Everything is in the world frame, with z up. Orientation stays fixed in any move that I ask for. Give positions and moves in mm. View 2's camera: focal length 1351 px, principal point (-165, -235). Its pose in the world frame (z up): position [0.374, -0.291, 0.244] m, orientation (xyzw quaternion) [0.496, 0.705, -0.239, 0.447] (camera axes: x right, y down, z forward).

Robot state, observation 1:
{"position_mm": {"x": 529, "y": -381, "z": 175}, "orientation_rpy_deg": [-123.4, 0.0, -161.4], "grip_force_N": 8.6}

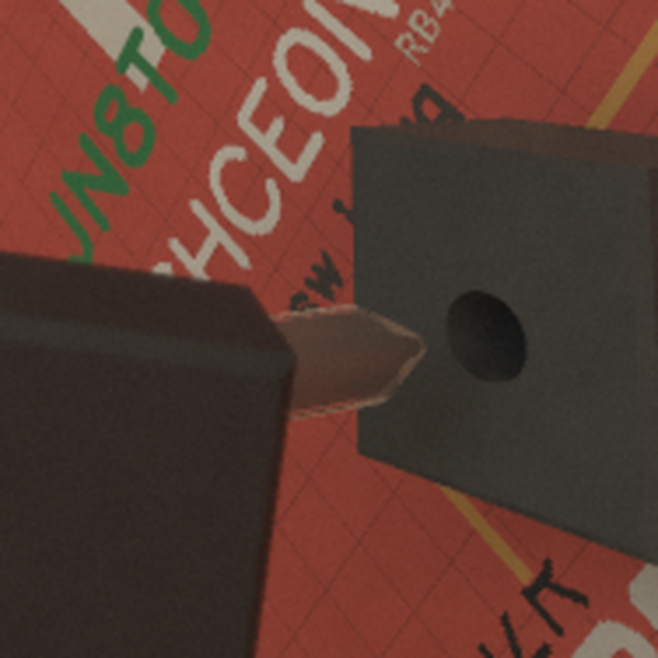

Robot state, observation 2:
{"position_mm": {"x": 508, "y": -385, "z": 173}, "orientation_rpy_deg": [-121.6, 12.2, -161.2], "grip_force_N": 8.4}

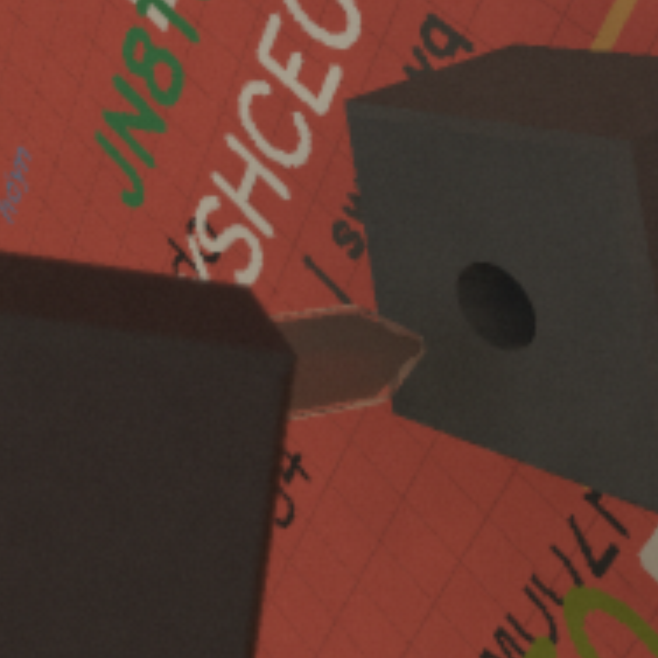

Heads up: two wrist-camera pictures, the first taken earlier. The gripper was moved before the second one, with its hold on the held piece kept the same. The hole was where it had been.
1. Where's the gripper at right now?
{"x": 508, "y": -385, "z": 173}
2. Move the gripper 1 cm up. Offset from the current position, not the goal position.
{"x": 0, "y": 0, "z": 10}
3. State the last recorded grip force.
8.4 N
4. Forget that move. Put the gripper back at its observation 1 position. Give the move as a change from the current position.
{"x": 21, "y": 4, "z": 2}
